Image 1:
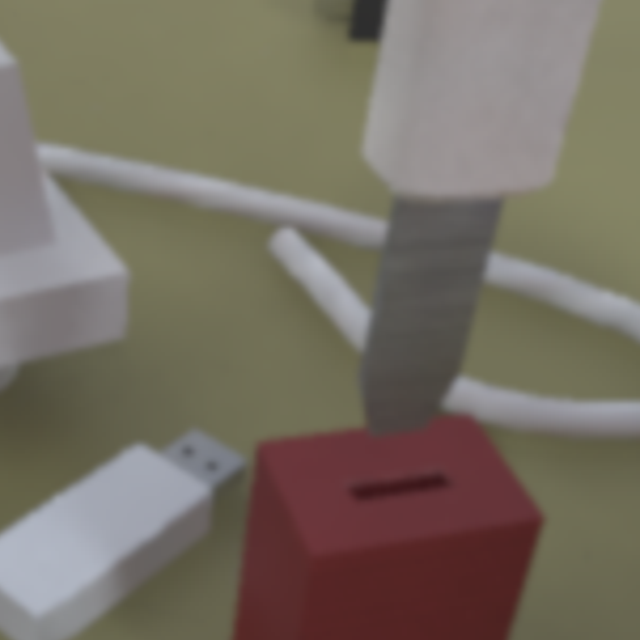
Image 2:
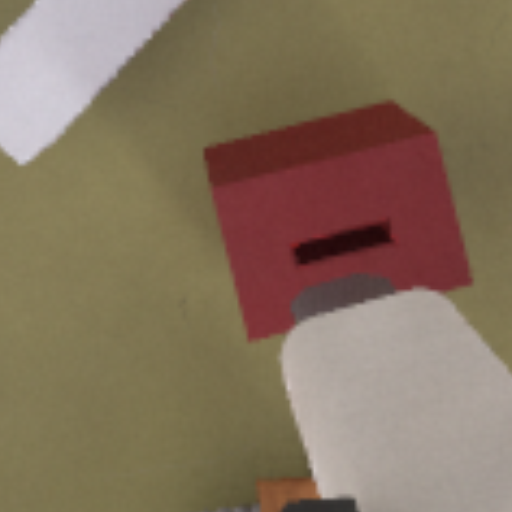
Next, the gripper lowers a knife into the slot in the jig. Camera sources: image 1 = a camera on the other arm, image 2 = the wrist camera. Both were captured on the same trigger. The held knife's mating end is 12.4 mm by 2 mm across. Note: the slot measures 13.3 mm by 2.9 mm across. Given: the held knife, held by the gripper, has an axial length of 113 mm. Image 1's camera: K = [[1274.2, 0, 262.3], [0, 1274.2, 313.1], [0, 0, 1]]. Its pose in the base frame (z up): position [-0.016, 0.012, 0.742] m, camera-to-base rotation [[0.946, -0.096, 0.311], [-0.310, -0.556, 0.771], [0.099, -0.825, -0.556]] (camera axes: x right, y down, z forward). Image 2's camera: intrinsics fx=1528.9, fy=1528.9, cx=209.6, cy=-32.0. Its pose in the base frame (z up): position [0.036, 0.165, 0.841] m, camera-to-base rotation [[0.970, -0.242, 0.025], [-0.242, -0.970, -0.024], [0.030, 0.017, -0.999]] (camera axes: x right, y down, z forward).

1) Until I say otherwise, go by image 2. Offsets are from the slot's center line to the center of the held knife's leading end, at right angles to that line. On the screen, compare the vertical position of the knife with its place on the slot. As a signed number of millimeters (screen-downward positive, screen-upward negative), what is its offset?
+2.9 mm
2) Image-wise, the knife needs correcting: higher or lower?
Higher
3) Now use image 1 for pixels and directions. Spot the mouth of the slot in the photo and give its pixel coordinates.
(400, 483)
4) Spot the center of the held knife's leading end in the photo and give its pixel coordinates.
(396, 430)
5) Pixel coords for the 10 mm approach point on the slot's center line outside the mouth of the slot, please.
(413, 422)
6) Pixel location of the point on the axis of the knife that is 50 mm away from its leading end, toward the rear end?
(484, 38)
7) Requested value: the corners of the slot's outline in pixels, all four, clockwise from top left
(348, 483), (443, 469), (452, 483), (357, 498)
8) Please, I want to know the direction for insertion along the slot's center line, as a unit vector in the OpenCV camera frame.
[-0.10, 0.83, 0.56]
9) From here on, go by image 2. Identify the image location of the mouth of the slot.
(344, 244)
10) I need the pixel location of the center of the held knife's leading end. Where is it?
(332, 283)
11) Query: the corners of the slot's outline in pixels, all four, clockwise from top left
(293, 246), (389, 221), (394, 242), (298, 266)
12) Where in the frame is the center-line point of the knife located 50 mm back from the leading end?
(398, 403)
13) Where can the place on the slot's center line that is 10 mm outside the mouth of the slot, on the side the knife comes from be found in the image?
(353, 259)
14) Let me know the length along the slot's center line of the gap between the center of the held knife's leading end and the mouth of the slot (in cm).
1.10 cm
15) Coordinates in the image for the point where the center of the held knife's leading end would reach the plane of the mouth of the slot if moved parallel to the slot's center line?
(323, 265)
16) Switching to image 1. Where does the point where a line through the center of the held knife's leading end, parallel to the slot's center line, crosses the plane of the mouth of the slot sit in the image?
(383, 498)
